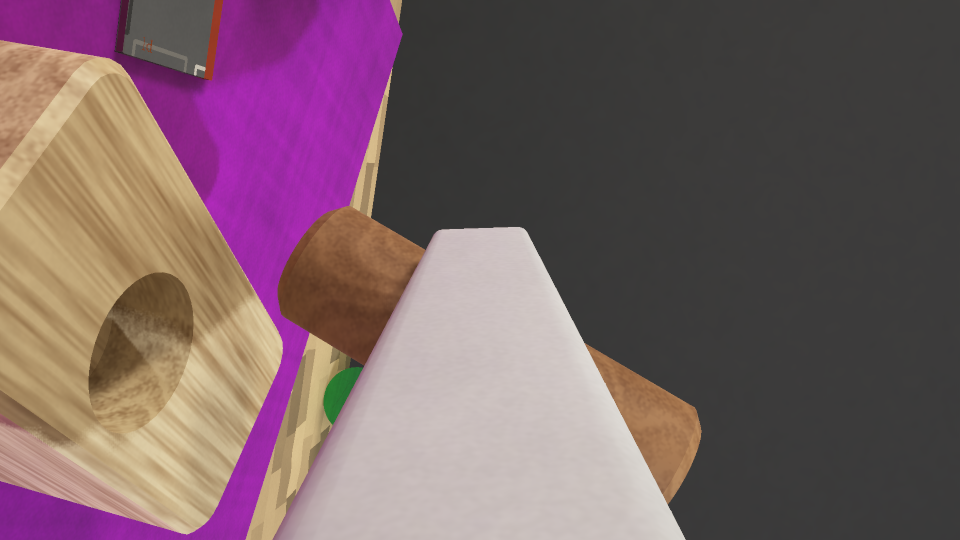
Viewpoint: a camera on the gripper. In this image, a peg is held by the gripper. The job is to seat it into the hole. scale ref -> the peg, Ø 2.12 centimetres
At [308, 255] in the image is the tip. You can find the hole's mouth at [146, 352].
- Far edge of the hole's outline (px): [189, 355]
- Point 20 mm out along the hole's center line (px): [273, 383]
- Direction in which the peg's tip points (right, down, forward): [-0.86, -0.50, 0.09]
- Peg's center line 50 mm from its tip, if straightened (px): [608, 318]
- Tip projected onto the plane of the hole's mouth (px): [238, 241]
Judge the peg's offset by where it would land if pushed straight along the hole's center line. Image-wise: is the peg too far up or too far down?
Too far up
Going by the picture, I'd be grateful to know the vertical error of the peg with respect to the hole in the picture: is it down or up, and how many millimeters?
Up, 19.8 mm
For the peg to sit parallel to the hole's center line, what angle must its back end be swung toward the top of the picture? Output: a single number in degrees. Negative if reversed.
+18
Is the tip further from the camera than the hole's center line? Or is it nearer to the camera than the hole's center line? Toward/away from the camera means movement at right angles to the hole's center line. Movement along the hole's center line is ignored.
Further
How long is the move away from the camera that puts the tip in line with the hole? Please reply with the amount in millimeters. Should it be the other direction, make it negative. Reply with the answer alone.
-17.8
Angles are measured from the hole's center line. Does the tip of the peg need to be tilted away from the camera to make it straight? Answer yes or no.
yes
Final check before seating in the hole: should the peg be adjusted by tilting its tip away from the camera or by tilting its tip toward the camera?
It should be adjusted by tilting its tip 7° away from the camera.
